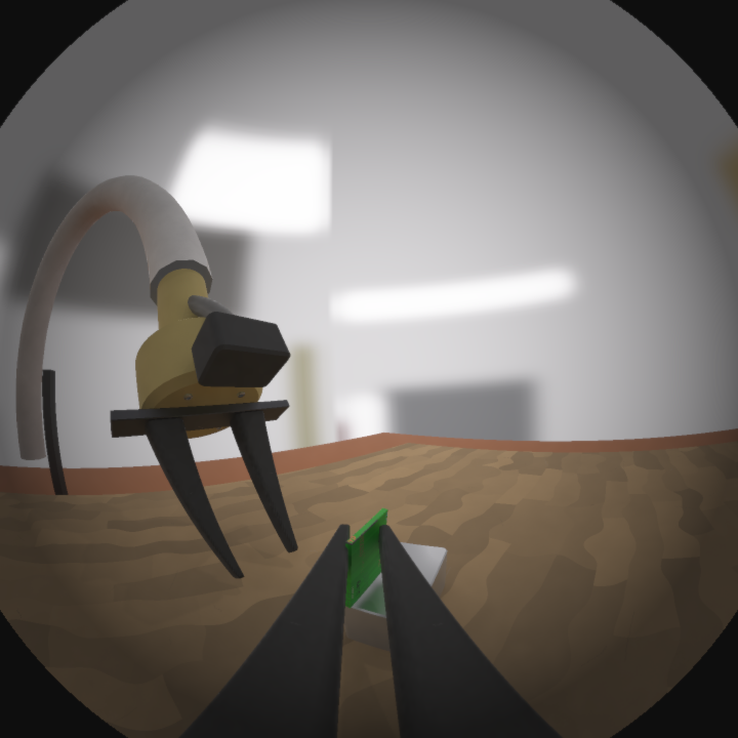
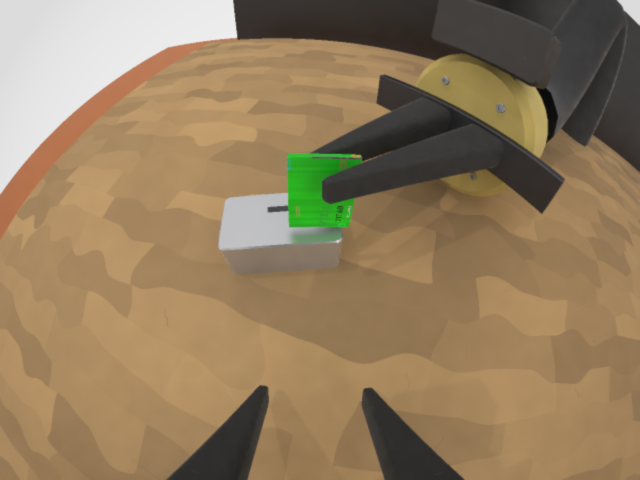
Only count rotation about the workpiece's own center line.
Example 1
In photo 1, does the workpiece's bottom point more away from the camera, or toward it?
away
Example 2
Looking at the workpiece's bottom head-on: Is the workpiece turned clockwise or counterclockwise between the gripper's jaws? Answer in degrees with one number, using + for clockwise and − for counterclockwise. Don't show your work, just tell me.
-30
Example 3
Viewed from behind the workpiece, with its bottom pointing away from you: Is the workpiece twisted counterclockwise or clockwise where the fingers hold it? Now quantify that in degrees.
30° clockwise
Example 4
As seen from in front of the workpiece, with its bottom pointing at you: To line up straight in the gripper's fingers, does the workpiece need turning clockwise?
yes
